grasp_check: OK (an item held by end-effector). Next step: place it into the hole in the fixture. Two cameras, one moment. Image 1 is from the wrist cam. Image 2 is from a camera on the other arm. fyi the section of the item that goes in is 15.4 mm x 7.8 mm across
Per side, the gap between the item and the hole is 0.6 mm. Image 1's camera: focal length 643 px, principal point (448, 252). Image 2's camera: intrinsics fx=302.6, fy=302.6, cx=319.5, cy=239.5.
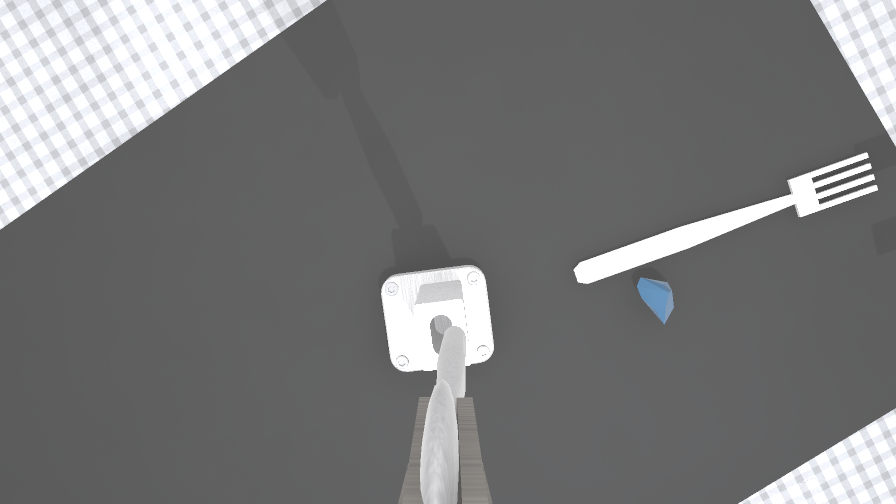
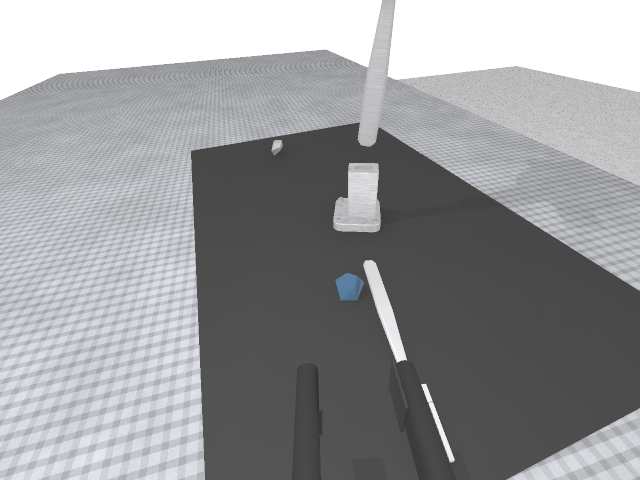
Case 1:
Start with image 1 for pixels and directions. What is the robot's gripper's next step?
Swing the item's rear end 5.9° down in the image, pivoting on its leading end. Twist it 7.8° counterclockwise, as seen from its rear end. Move the item 4.9 mm left and 1.8 mm down in the image. Then guide it straight in.
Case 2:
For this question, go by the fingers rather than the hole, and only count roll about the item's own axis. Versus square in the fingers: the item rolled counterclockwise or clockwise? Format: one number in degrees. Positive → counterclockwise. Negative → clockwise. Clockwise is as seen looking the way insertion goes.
-0.1
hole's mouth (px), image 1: (442, 335)
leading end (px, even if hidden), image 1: (454, 345)
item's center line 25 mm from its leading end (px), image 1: (453, 357)
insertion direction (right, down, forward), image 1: [0.01, -0.11, 0.99]
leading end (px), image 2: (365, 145)
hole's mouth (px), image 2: (363, 167)
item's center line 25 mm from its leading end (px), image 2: (370, 114)
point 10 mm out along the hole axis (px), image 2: (363, 157)
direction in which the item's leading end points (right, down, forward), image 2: [-0.06, 0.77, 0.63]
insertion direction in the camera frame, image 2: [0.05, 0.78, 0.63]
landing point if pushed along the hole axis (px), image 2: (364, 170)
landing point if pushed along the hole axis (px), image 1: (454, 330)
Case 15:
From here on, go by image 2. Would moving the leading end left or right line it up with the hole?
left
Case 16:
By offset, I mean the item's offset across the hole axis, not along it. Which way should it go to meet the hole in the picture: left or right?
Left
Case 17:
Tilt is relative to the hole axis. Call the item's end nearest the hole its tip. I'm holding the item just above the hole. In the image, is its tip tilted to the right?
No
